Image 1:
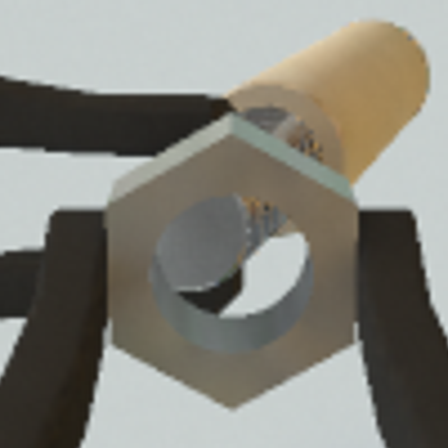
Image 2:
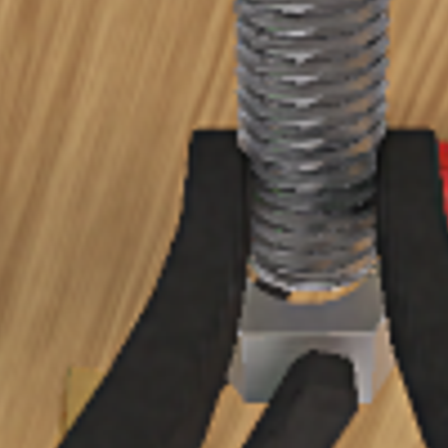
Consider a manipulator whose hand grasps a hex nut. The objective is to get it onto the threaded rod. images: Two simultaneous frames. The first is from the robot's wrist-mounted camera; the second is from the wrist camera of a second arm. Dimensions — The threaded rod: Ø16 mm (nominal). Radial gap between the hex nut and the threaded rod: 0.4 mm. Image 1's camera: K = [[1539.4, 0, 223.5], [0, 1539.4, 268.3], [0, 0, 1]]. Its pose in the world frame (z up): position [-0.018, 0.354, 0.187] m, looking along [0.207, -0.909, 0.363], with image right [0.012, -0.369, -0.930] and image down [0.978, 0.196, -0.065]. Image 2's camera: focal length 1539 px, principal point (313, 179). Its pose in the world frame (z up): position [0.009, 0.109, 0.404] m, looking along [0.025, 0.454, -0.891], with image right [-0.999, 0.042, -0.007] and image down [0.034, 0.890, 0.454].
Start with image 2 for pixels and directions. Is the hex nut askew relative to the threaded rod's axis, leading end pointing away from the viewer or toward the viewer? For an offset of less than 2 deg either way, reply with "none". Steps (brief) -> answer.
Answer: Leading end at (306, 245)
10 mm back along its center line: (306, 297)
If it were straight, that would be at (307, 312)
The difference has a component of 12.8 px away from the viewer
At about 5.2 px/mm, that's 12.8 / 5.2 = 2.5 mm
Its back end leans asin(2.5 / 10) = 14° that way, so its leading end points toward the viewer
Final answer: toward
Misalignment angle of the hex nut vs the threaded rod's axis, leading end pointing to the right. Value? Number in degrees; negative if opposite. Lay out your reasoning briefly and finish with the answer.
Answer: Leading end at (306, 245)
10 mm back along its center line: (306, 297)
If it were straight, that would be at (307, 312)
The difference has a component of 0.3 px to the left
At about 8.29 px/mm, that's 0.3 / 8.29 = 0.0 mm
Its back end leans asin(0.0 / 10) = 0° that way
Final answer: 0
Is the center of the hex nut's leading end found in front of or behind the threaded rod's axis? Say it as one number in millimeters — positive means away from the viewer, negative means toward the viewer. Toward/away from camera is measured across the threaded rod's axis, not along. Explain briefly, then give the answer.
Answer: Image 2: leading end at (306, 245), threaded rod at (312, 251)
Image 1: leading end at (231, 244), threaded rod at (183, 227)
Let g be the gap along the axis, d the offset away from image 2's camera, and s the offset to the right in image 2
s ≈ -0.6 mm
In image 2 it looks -0.7 mm out along the axis: 0.8 g - 0.6 d = -0.7
In image 1 it looks 4.8 mm across the axis (down is positive): 0.63 d - 0.78 s = 4.8
Solving: g = 4.3 mm, d = 6.9 mm
Final answer: 6.9
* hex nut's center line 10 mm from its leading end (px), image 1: (232, 266)
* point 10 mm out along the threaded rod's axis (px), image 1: (157, 248)
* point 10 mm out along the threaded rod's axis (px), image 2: (312, 321)
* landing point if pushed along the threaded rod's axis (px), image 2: (306, 216)
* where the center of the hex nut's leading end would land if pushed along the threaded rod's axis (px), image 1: (240, 235)
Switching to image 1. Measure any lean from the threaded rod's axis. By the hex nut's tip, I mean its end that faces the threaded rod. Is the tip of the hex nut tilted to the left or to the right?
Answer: The tip is tilted to the left.
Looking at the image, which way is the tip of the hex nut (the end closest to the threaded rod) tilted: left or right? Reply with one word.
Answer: left
